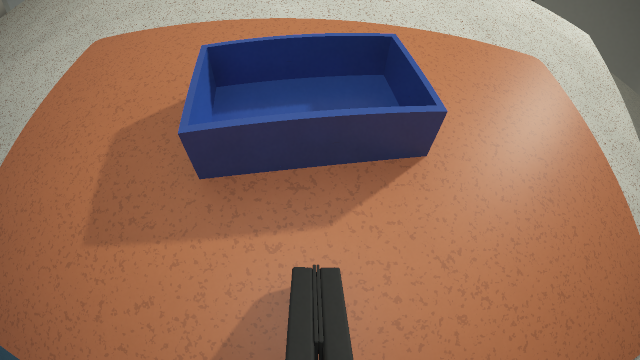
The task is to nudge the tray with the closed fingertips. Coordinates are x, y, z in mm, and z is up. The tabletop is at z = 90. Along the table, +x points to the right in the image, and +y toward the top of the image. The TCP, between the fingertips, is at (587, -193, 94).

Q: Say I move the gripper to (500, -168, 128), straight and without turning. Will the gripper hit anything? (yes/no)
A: no
